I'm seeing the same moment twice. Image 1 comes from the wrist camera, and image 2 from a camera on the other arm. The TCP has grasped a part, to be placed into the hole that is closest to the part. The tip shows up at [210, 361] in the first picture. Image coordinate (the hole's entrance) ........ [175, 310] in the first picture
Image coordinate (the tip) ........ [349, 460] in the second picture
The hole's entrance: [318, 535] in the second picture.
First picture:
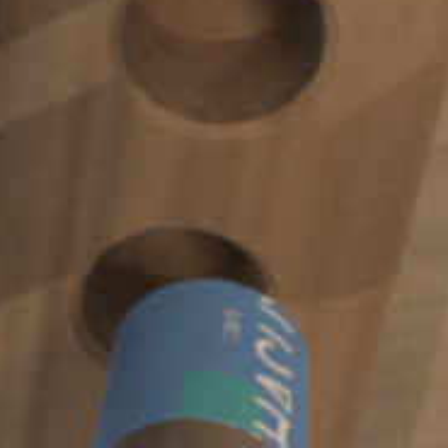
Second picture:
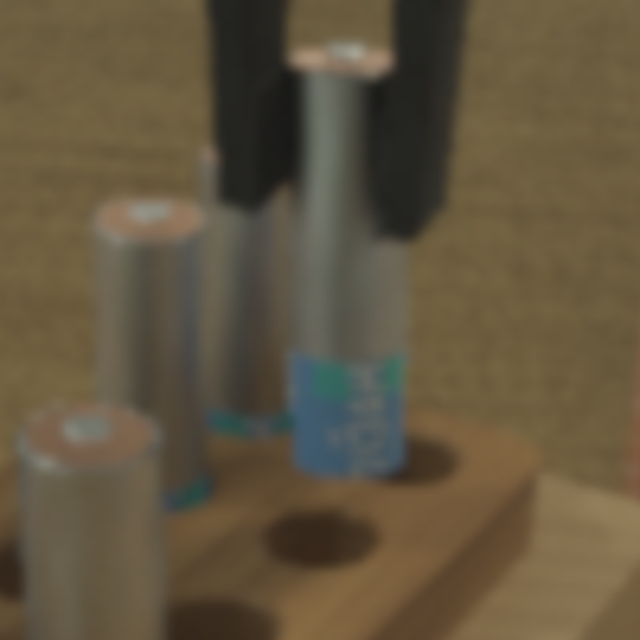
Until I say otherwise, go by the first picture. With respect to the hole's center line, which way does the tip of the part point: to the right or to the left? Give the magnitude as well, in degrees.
Right, 5.2°
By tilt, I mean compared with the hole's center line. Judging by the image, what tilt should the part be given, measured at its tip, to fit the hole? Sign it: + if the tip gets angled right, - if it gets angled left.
-5.2°
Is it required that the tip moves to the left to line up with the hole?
Yes
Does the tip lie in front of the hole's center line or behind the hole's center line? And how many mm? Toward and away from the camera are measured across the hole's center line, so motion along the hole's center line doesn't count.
In front, 4.8 mm
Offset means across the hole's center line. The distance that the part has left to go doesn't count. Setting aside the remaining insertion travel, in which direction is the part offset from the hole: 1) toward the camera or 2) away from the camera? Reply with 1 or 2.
1
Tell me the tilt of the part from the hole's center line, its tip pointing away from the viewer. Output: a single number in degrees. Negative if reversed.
7.4
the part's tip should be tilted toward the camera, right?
yes
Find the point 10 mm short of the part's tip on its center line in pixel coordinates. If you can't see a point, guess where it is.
[203, 432]
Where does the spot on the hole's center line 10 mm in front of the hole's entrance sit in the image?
[176, 381]
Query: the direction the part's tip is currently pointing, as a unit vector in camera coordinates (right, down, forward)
[0.09, -0.30, 0.95]
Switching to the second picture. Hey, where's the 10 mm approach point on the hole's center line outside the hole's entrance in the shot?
[320, 483]
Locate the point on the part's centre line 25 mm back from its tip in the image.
[347, 314]
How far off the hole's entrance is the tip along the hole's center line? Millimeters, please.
12.6 mm
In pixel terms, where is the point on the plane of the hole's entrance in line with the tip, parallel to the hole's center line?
[346, 525]
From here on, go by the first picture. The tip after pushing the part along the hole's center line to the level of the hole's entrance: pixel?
[206, 272]
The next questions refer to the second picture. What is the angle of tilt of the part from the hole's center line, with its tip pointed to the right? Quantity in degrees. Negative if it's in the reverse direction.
2.7
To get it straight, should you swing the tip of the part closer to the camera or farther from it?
farther
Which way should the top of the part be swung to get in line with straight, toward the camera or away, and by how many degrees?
Toward the camera, 8.6°
